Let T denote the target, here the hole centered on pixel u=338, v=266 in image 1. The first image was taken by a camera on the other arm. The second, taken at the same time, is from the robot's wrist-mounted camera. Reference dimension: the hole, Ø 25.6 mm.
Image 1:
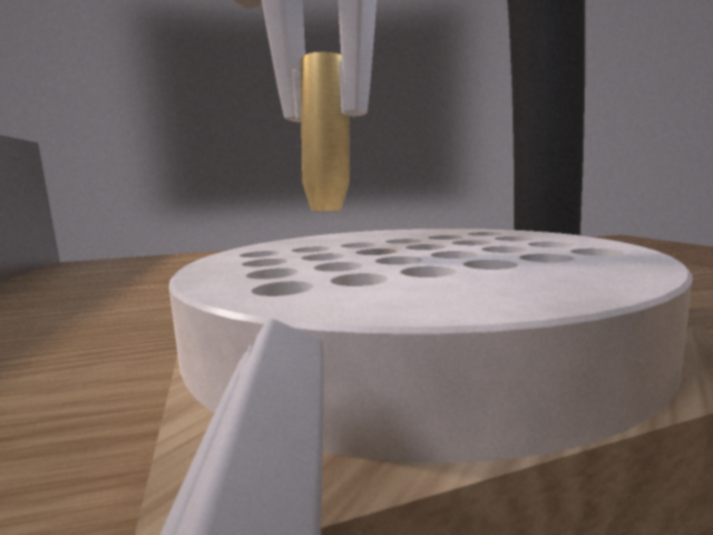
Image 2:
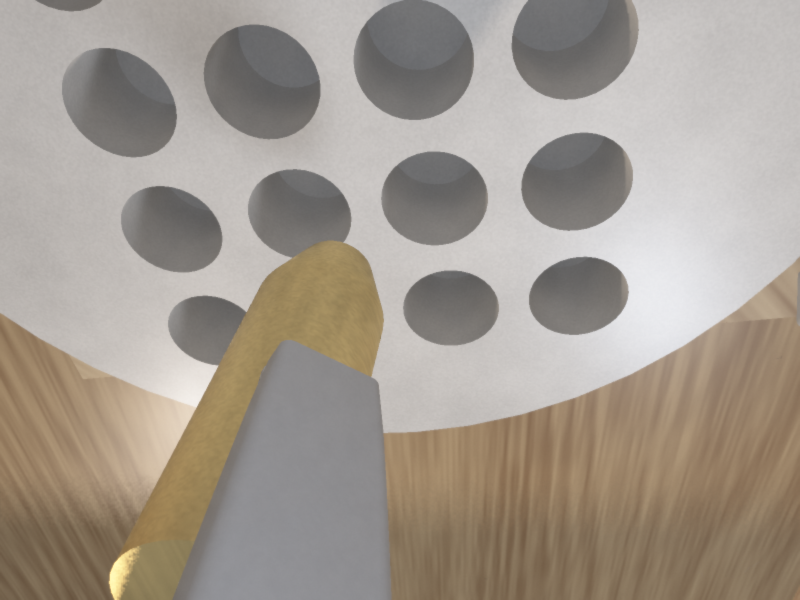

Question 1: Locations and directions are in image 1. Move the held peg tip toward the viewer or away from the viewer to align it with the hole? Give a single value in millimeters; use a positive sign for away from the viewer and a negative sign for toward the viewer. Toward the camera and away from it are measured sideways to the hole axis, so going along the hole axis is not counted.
-20.2

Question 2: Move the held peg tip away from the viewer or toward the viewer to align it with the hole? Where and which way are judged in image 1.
toward

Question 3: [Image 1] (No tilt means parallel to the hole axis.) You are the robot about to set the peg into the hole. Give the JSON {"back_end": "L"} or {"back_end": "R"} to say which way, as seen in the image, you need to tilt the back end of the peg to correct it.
{"back_end": "L"}

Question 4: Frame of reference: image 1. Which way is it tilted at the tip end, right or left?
left

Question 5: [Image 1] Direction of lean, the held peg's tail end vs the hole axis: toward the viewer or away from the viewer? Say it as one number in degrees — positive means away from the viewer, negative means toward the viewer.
4

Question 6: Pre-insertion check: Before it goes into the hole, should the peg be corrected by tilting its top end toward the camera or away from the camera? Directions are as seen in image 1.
Its top end should be tilted 4° toward the camera.
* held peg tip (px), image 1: (326, 210)
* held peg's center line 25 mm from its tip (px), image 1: (325, 163)
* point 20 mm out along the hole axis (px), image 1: (336, 227)
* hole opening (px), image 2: (434, 200)
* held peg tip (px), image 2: (335, 273)
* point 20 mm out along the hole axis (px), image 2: (433, 246)
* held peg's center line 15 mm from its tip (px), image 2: (319, 314)
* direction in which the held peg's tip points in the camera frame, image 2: [0.12, -0.56, 0.82]
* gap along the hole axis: 27.3 mm
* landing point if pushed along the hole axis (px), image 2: (349, 208)
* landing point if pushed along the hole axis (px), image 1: (329, 260)
